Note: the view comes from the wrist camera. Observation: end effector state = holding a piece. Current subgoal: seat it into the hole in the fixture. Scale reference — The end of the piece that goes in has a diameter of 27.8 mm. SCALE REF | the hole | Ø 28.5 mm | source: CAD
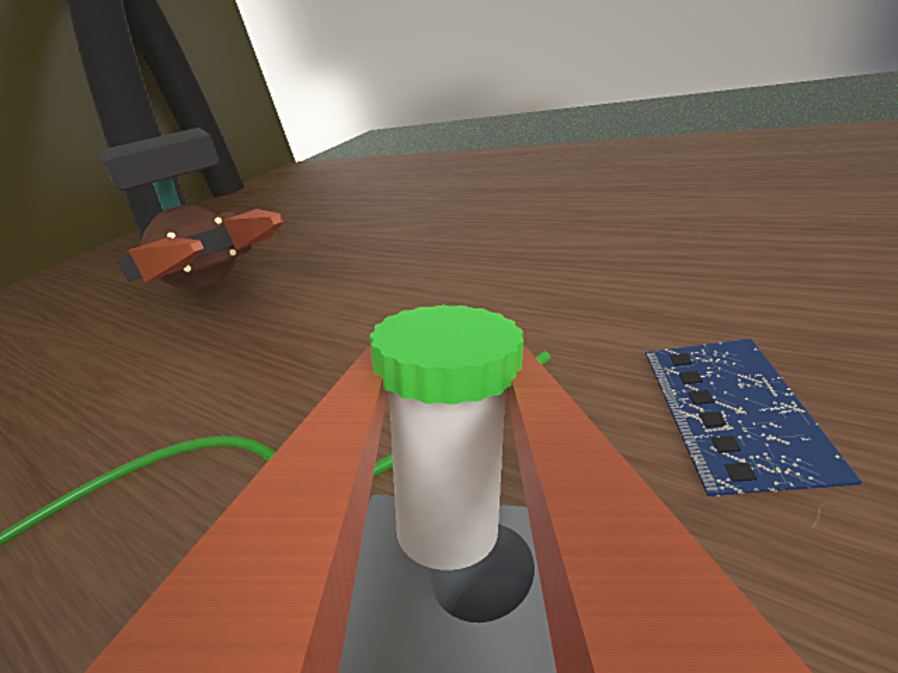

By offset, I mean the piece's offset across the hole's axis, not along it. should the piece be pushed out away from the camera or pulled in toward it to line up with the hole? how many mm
pulled in toward the camera, 9.6 mm
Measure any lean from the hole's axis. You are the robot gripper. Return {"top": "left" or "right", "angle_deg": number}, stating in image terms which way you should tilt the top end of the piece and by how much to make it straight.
{"top": "left", "angle_deg": 14}
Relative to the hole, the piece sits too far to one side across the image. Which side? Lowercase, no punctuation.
left
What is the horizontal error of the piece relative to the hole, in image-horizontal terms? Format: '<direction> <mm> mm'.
left 5.5 mm
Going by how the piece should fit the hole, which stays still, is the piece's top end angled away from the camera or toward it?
The top end is angled 5 degrees away from the camera.
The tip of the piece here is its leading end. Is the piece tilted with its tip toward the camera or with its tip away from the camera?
It's tilted 5° with its tip toward the camera.
